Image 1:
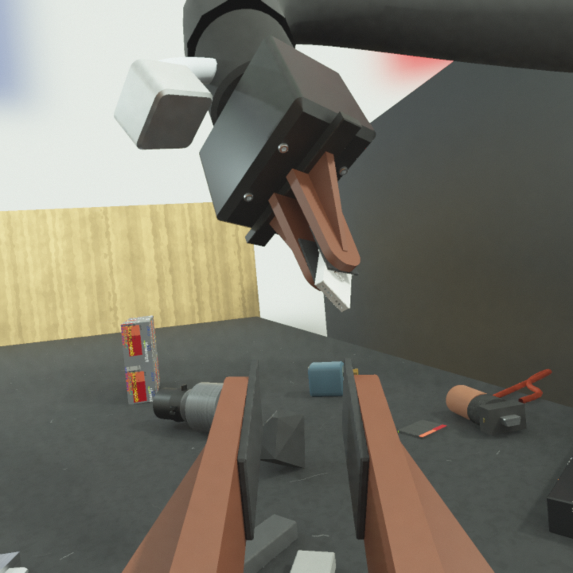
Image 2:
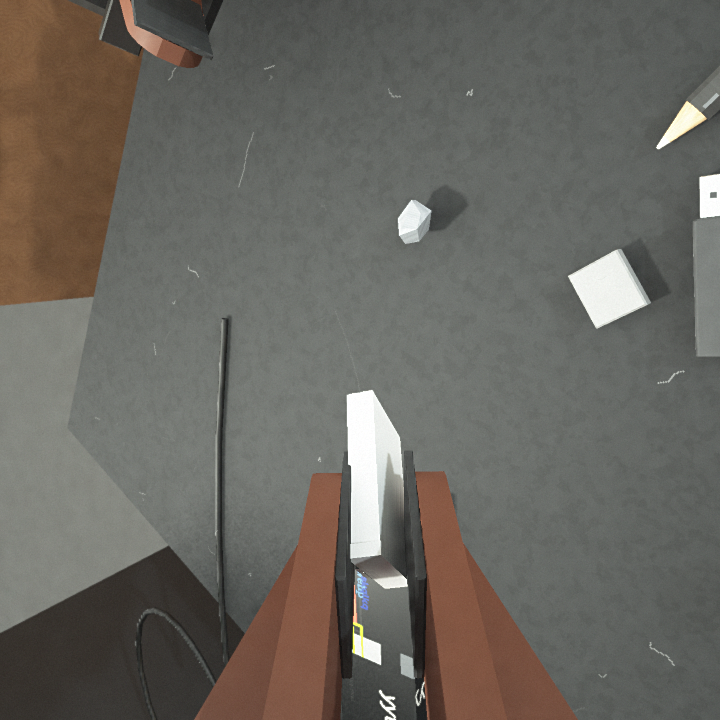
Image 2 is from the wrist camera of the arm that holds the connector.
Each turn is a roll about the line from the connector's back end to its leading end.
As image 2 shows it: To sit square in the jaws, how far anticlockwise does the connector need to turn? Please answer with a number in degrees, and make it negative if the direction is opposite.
-15

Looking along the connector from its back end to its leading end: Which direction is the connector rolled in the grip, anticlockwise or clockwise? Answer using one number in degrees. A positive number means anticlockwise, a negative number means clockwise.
15
